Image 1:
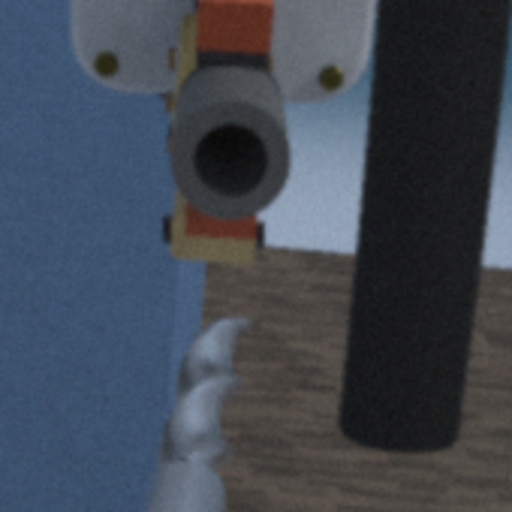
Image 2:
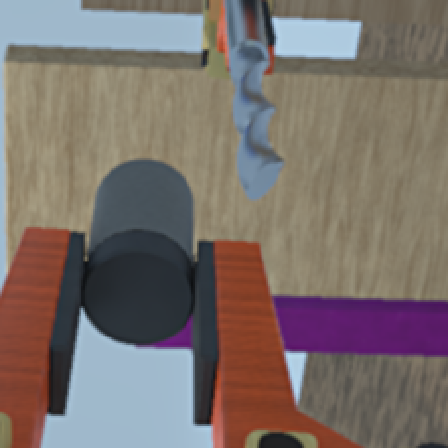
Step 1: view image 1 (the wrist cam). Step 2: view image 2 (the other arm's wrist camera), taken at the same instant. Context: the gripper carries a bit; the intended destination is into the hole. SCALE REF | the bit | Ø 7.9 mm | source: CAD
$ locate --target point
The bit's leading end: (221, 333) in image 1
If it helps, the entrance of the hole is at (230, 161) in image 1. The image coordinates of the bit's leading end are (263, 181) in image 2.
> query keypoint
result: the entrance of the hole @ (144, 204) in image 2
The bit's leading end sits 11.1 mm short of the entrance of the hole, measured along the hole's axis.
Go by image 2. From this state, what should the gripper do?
Swing the bit's tail end 4.2° farther from the camera, pivoting on its leading end. Move the bit 18.3 mm left and 2.3 mm closer to the camera. Then guide it straight in.
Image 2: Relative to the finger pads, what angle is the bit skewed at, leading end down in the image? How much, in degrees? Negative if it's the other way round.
+4.2
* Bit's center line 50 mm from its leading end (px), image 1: (184, 506)
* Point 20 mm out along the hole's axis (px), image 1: (231, 206)
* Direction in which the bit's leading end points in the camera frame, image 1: [0.10, -0.44, 0.89]
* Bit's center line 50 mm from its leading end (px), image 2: (248, 55)
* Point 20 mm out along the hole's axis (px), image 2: (147, 150)
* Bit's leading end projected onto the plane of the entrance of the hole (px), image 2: (267, 213)
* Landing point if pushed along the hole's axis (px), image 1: (221, 303)
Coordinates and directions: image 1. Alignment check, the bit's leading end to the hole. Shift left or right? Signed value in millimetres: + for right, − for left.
+1.5
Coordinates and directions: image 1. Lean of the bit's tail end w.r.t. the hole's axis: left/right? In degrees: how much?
Left, 4.2°
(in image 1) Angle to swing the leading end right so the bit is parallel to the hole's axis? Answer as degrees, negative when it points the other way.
-4.2
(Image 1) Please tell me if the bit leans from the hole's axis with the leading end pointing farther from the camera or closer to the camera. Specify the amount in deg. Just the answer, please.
Farther, 0.6°
